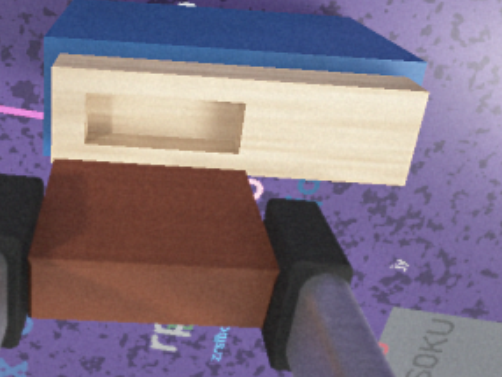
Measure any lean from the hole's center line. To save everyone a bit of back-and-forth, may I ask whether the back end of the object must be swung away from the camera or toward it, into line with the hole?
Toward
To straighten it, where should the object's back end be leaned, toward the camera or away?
It should be leaned toward the camera.
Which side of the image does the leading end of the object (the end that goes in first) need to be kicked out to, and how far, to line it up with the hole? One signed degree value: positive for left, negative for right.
-2°
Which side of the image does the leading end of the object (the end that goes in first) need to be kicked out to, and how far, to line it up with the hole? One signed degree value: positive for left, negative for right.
-2°
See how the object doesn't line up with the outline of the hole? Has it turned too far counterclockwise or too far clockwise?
clockwise
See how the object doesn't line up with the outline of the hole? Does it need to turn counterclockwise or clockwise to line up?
counterclockwise
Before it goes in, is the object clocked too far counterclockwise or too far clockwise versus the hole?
clockwise
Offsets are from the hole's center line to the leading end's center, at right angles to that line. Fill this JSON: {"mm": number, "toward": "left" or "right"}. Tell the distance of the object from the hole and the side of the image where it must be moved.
{"mm": 4.3, "toward": "right"}
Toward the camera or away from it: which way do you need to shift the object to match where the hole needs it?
Toward
